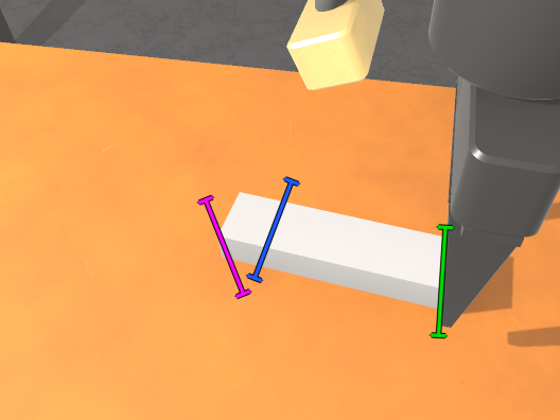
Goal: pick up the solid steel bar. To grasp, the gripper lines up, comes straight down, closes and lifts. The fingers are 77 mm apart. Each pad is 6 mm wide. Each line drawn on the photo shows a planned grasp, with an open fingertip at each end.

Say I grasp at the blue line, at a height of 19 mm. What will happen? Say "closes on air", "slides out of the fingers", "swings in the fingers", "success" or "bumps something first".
swings in the fingers
